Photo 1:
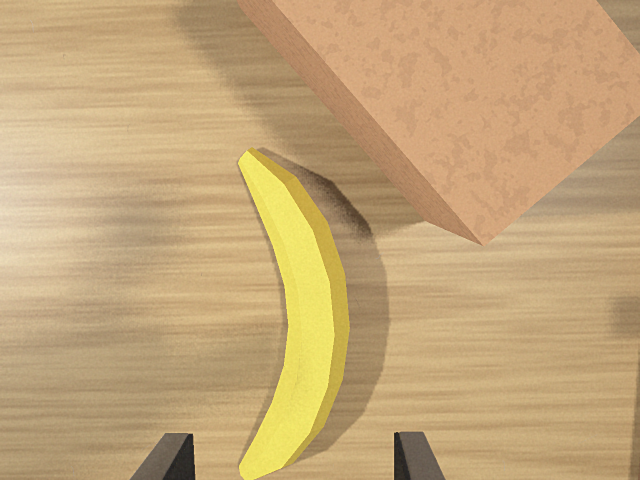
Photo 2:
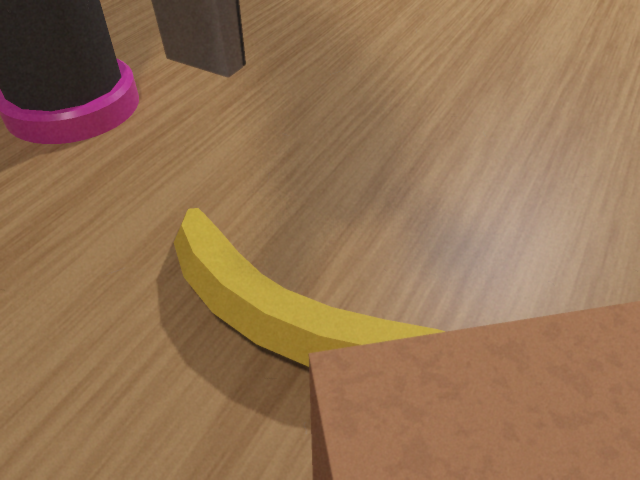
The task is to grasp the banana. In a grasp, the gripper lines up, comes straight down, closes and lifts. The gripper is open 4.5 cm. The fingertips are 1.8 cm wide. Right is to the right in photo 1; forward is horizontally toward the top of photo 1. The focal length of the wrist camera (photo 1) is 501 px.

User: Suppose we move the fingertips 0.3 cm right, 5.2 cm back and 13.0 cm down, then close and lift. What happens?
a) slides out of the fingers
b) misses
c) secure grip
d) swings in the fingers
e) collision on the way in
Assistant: e
